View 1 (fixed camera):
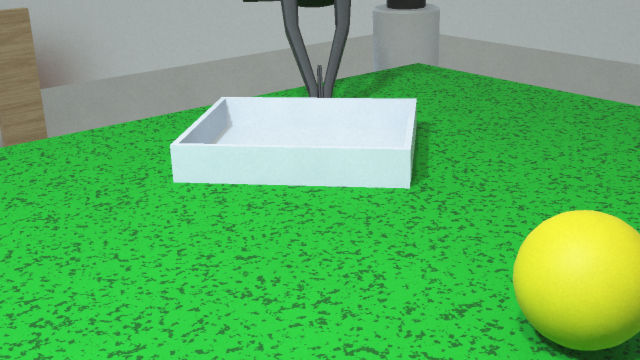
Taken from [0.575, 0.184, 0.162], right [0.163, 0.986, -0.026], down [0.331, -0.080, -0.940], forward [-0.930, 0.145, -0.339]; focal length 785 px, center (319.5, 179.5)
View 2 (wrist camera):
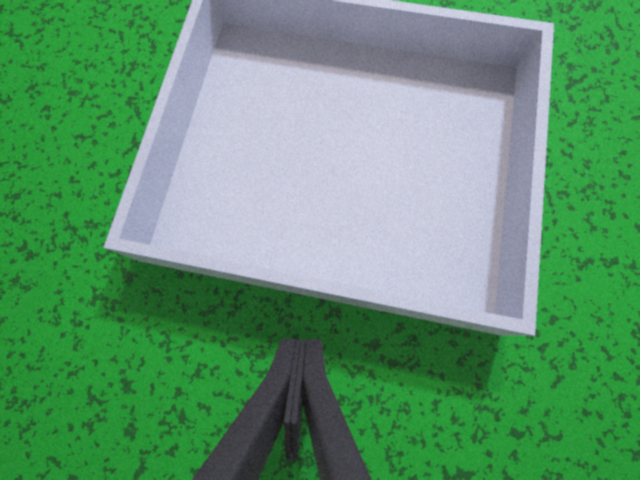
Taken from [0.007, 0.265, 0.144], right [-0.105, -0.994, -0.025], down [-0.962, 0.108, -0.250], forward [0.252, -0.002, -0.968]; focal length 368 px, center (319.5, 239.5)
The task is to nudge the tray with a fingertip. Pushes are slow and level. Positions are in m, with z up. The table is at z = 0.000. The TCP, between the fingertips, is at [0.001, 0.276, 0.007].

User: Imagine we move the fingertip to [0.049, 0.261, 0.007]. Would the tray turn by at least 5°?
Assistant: No
